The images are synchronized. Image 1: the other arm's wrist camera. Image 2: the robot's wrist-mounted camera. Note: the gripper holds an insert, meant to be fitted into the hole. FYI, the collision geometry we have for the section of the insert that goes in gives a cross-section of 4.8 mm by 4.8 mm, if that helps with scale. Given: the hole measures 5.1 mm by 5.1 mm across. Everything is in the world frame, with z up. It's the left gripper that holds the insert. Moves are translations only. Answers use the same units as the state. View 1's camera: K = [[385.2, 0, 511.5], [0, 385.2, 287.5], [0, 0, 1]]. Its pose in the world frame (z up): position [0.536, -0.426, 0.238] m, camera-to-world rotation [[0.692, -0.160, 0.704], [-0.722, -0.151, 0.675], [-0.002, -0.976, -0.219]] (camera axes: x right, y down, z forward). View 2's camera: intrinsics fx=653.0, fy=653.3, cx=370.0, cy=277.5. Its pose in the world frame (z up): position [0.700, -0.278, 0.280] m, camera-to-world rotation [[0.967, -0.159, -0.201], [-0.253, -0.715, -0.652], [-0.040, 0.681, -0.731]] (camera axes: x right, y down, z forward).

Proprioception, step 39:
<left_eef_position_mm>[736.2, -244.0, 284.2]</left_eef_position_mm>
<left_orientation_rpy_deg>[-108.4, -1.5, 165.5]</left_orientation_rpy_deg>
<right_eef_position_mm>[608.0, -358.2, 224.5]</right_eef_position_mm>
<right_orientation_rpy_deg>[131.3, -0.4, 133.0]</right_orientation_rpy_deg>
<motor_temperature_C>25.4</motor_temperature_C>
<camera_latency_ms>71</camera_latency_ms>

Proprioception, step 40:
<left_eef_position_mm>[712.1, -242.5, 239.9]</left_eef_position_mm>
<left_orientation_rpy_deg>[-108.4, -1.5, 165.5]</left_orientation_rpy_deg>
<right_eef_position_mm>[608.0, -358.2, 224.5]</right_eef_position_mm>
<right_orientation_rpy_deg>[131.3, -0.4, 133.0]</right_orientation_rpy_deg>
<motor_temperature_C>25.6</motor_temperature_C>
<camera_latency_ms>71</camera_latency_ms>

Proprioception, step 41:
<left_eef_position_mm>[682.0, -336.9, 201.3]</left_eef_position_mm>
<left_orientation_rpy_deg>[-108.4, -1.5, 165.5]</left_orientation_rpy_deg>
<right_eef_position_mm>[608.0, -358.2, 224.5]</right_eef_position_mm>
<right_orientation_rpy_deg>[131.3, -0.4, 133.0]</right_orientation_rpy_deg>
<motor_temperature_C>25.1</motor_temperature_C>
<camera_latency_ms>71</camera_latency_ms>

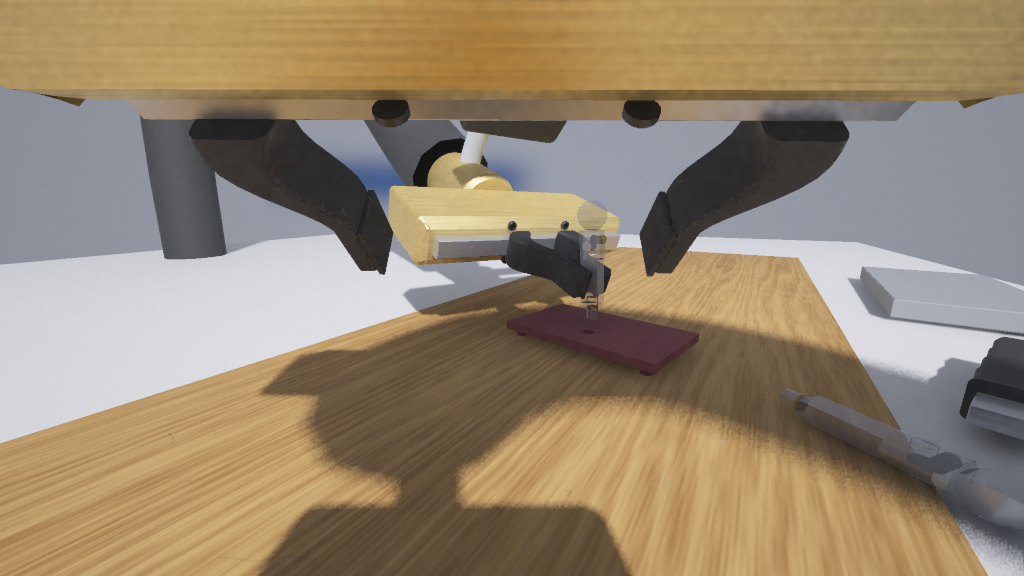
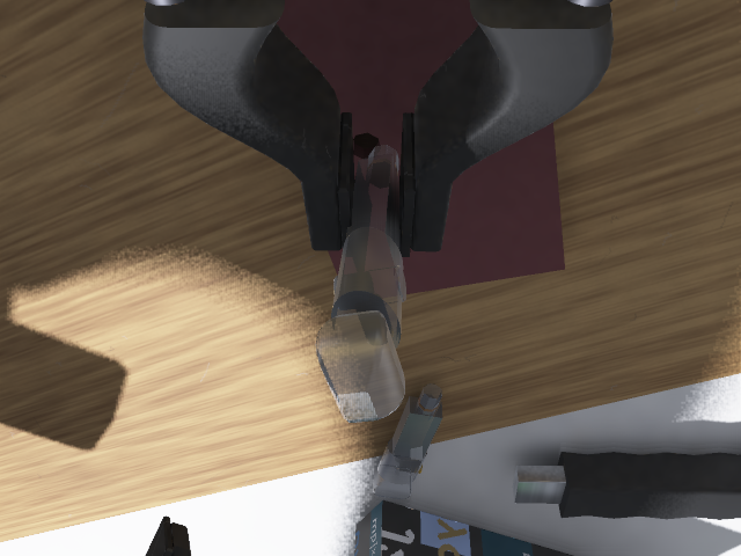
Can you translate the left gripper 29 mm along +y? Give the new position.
[682.0, -307.9, 201.3]

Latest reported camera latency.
71 ms
